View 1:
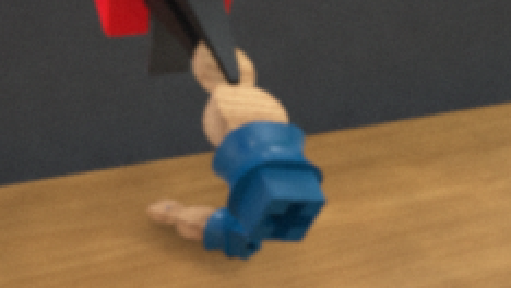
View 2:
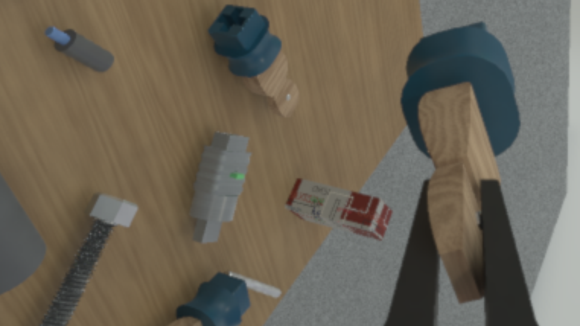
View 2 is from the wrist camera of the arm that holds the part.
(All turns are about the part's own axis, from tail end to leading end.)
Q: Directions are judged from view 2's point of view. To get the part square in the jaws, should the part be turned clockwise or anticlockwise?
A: clockwise
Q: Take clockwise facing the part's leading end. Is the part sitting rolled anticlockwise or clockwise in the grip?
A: clockwise
